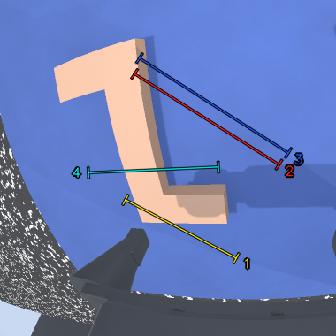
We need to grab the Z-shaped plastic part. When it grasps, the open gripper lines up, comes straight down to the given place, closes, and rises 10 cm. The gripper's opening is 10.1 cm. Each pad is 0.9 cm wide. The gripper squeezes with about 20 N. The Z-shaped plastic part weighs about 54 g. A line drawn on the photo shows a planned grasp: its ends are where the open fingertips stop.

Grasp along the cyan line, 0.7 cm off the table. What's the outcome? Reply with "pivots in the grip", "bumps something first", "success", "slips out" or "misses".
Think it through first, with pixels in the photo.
Open fingertips: (88, 172) and (218, 166)
Way in: clear.
The fingers overlap it by 0.5 cm from their tips.
Width at the pads: 2.3 cm
Once gripped, the pads press on it head-on.
Weight: about 54 g
Center of mass: (137, 141), 1.9 cm horizontally from the middle of where it's gripped
The pads can hold that.
Answer: success
